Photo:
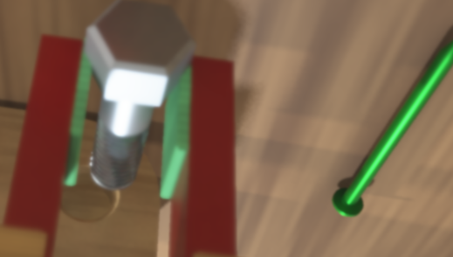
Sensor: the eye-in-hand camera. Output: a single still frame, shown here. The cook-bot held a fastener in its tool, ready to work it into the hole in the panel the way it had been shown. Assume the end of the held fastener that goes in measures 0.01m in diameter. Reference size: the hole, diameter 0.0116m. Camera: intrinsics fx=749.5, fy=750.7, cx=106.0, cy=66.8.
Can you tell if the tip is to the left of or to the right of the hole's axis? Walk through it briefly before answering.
Tip at (113, 170), hole at (87, 193)
Gap along the axis ≈ 11.4 mm
Pushed straight in, it lands at (107, 197)
Its miss has a component of 20.9 px to the right
Scale that way ≈ 4.58 px/mm
Offset = 20.9 / 4.58 = 4.6 mm
Answer: right
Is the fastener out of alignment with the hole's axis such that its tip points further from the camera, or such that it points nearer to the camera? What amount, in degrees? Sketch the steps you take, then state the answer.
If it were straight, the fastener would be seen about 31° from end-on
It's seen about 31° from end-on
Its tail end leans 31 - 31 = 0°
Answer: 0°
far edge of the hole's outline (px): (91, 170)
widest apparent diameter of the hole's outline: 53 px
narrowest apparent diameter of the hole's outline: 47 px
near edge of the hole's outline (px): (82, 216)
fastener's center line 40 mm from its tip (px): (139, 45)
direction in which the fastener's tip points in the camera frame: [-0.10, 0.62, 0.78]
